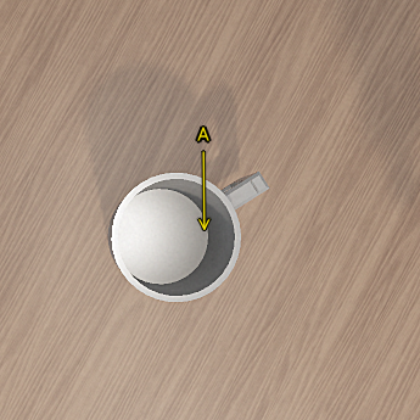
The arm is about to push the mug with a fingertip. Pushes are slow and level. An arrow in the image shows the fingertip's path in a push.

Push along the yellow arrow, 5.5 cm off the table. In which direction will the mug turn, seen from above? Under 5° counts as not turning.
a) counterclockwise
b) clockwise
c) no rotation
b

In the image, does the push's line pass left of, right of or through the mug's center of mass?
Right of it

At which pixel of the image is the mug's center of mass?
(174, 231)
